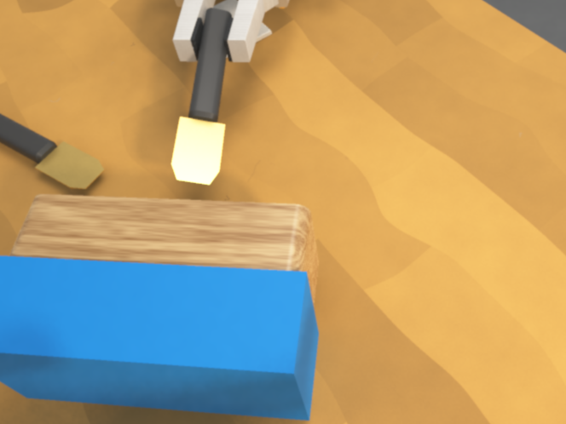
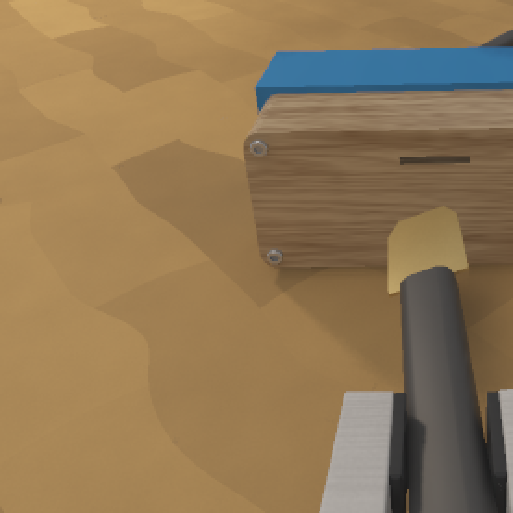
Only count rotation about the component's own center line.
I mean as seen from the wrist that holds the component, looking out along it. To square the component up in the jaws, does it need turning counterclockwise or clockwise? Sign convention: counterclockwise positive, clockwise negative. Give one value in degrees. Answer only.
-19

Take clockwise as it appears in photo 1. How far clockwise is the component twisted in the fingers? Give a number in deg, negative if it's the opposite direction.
+19

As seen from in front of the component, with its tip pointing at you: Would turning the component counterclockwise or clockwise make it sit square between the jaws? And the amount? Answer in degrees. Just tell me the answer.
19° counterclockwise
